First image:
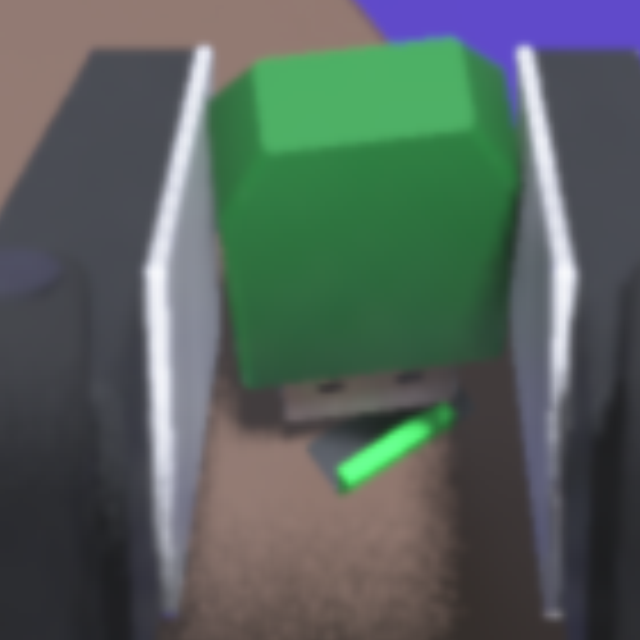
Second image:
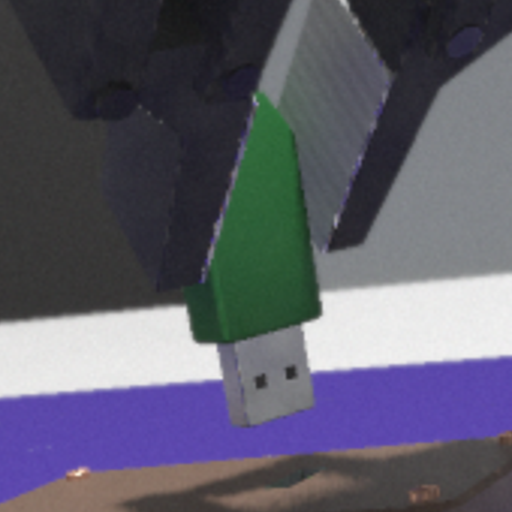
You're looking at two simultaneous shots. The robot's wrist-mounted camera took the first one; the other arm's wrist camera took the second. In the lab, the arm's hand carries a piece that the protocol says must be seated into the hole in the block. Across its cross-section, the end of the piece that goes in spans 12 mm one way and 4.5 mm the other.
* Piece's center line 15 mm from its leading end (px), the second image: (255, 309)
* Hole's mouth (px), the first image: (391, 428)
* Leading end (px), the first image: (366, 382)

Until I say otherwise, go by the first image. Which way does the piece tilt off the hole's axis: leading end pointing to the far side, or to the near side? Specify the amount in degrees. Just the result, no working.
2 degrees to the far side

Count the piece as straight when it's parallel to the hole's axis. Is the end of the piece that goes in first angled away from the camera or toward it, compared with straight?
away

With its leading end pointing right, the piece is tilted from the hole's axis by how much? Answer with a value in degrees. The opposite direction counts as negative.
1
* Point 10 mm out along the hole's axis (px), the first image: (395, 373)
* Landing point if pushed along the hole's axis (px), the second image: (285, 481)
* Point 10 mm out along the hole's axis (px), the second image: (283, 408)
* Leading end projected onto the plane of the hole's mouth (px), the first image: (364, 432)
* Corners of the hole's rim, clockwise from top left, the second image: (261, 489), (299, 469), (329, 466), (291, 487)

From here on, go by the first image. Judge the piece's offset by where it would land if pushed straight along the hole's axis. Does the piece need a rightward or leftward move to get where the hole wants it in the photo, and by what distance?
Rightward, 1.9 mm

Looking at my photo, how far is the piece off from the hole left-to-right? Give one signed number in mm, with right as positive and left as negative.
-1.9 mm
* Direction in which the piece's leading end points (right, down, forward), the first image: [0.00, 0.46, 0.89]

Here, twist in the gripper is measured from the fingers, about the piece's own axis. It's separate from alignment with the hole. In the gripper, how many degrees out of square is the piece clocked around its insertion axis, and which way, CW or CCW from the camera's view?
8° CCW

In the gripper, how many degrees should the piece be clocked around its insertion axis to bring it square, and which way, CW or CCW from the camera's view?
8° CW
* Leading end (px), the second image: (273, 416)
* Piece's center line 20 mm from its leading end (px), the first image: (365, 265)

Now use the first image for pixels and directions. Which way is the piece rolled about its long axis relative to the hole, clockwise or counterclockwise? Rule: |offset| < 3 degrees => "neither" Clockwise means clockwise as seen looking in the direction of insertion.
Clockwise

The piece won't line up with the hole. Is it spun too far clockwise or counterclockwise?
It's spun 27° too far clockwise.
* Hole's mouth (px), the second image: (295, 477)
